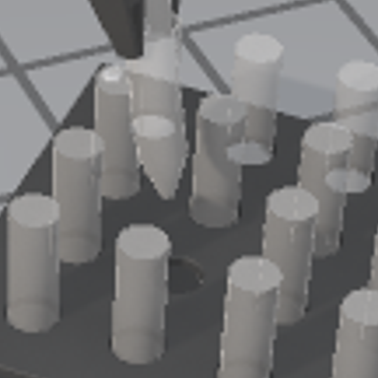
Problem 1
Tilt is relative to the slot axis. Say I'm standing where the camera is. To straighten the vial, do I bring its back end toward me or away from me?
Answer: Toward

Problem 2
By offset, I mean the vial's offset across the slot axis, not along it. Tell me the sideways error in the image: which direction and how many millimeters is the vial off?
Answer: Left, 4 mm

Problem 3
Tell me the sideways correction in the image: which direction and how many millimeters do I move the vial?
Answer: Right, 4 mm

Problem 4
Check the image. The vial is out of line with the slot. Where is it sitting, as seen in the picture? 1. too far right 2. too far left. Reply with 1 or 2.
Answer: 2

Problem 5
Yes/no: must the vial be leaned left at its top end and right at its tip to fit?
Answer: no

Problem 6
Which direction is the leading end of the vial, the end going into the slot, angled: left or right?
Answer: right

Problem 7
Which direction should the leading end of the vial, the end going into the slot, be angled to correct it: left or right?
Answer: left
